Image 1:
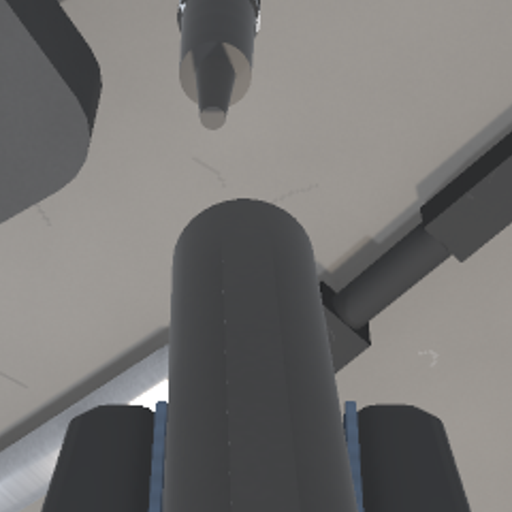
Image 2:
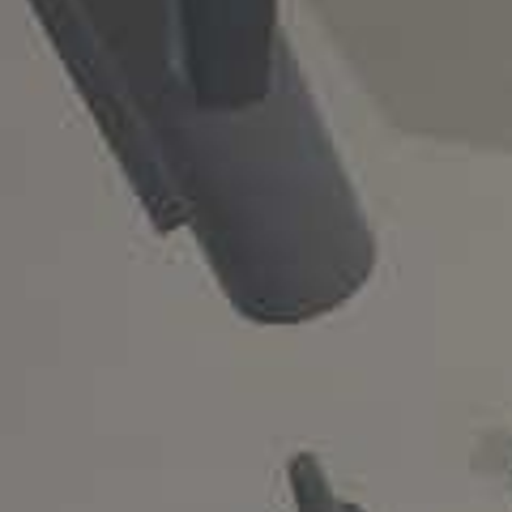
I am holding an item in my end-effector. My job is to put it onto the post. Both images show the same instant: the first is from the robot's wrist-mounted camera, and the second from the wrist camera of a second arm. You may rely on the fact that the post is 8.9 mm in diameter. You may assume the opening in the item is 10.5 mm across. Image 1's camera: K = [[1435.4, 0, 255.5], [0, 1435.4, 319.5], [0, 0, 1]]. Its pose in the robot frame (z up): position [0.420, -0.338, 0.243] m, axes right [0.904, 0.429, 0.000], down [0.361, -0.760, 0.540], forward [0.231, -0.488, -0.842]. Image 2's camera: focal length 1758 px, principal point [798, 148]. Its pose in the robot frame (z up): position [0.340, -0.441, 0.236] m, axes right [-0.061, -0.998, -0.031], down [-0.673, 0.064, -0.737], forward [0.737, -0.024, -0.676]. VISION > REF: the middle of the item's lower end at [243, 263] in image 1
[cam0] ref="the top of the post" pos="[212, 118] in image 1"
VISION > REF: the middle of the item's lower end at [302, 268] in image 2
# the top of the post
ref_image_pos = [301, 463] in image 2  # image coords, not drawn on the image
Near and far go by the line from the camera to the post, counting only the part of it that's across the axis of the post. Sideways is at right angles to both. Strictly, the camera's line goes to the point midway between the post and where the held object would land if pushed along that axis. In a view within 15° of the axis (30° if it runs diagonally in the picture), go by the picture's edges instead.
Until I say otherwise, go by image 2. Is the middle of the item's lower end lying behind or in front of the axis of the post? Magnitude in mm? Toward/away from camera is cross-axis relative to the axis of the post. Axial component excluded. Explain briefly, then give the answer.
Image 2: leading end at [302, 268], post at [301, 463]
Image 1: leading end at [243, 263], post at [212, 118]
Let g be the gap along the axis, d the offset away from image 2's camera, and s the offset to the right in image 2
s ≈ 5.4 mm
In image 2 it looks 15.9 mm out along the axis: 0.65 g + 0.76 d - 0.02 s = 15.9
In image 1 it looks 3.7 mm across the axis (right is positive): 1.0 d + 0.01 s = 3.7
Solving: g = 20.4 mm, d = 3.6 mm
Final answer: Behind, 3.6 mm

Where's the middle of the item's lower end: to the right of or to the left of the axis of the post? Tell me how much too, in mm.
Right, 5.4 mm
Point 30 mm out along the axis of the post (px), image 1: [204, 264]
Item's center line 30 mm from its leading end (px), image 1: [254, 429]
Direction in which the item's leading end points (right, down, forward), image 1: [-0.04, -0.46, 0.89]
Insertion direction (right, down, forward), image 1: [0.00, -0.54, 0.84]
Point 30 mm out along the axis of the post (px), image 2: [220, 236]
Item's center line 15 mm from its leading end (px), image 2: [242, 145]
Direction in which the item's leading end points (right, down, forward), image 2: [0.13, 0.72, 0.68]
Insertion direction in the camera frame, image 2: [0.03, 0.74, 0.68]
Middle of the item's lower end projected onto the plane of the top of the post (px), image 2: [349, 415]
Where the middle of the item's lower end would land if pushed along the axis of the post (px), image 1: [244, 167]

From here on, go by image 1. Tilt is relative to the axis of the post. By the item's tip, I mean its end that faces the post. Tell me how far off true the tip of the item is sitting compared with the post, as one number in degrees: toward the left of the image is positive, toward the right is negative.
2°

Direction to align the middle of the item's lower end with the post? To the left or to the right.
Left

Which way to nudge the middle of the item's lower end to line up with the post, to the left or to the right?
Left
